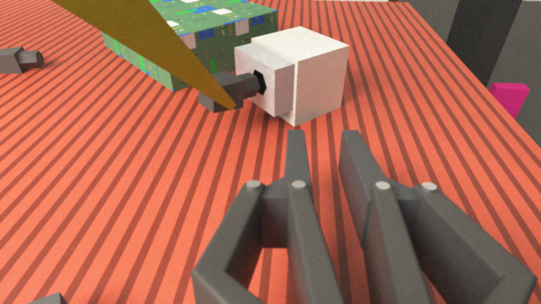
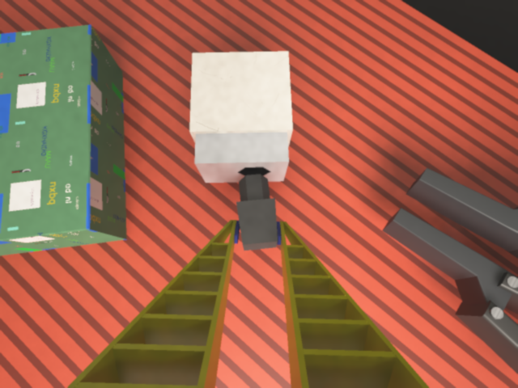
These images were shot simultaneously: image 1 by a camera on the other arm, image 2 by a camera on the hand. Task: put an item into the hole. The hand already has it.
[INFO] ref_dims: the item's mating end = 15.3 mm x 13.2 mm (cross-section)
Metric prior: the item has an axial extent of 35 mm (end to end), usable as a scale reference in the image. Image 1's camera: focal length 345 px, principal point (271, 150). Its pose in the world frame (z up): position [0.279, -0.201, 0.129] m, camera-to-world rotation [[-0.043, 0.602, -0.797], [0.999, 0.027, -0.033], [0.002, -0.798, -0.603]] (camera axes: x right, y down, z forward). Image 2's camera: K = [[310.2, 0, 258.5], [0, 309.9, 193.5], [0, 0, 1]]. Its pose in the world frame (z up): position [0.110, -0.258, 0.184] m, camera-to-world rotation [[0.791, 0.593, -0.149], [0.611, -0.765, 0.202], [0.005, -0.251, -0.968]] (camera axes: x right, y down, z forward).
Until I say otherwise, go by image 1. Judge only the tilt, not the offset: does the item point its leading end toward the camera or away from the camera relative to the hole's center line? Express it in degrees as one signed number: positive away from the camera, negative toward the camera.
7
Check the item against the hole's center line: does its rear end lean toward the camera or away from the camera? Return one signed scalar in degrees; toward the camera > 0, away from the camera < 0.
7
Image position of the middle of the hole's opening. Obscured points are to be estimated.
(258, 82)
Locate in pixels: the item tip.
(253, 84)
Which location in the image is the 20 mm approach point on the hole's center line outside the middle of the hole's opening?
(232, 91)
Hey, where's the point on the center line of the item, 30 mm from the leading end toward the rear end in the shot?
(213, 94)
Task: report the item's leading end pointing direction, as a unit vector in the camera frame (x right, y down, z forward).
[0.75, -0.31, 0.58]
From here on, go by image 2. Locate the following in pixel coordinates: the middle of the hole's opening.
(254, 172)
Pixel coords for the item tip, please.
(253, 179)
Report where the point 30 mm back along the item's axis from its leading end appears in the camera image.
(259, 235)
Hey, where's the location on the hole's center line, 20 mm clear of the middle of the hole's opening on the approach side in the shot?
(255, 209)
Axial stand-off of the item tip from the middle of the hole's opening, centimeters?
0.41 cm
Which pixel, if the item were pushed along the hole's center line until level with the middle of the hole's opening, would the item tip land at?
(253, 172)
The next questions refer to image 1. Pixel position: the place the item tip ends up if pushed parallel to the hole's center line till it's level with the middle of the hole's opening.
(258, 82)
